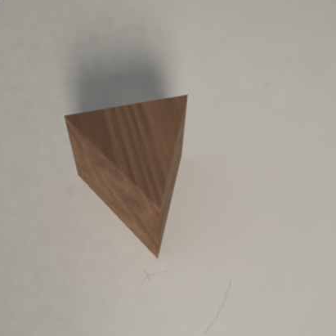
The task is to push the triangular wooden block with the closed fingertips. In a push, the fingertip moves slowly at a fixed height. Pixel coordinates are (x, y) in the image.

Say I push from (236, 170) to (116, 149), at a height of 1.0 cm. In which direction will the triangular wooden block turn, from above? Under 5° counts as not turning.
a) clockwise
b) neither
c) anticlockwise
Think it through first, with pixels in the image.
In the image, it goes mostly left.
The center of mass is at (138, 166). Projected to the push's height, it's at (138, 181).
The push's line passes above the center of mass.
Pushing left, above the center of mass, turns it counterclockwise.
Answer: c
